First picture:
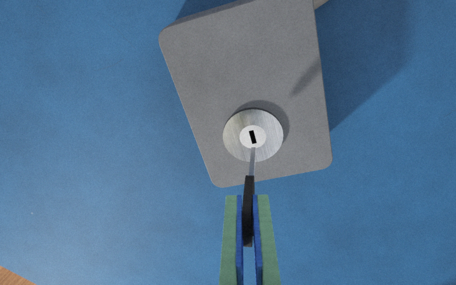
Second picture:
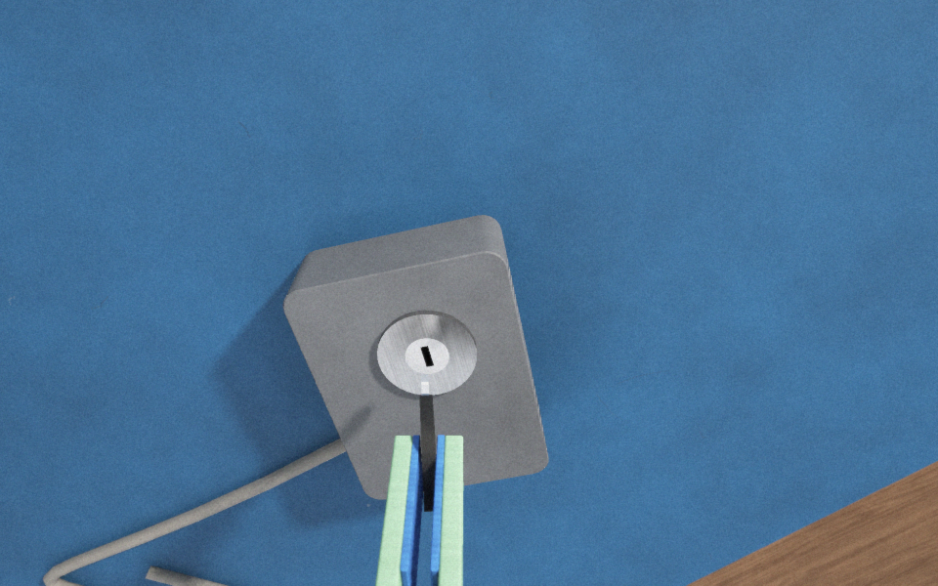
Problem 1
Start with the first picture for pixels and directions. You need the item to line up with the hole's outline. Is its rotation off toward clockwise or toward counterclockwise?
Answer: It's off toward clockwise.

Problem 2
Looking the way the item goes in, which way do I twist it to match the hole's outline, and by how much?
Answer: Counterclockwise, 13°

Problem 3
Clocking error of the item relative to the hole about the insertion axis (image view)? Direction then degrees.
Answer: CW 13 deg

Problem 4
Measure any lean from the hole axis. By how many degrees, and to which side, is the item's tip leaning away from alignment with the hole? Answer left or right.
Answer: 4 degrees, right

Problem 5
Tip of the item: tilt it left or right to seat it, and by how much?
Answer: Left by 4°

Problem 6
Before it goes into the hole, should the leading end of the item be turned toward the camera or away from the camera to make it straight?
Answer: away

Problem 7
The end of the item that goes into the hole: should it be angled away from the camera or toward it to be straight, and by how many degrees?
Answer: Away from the camera, 9°

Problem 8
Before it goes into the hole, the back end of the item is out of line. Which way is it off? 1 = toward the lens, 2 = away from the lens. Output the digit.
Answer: 2
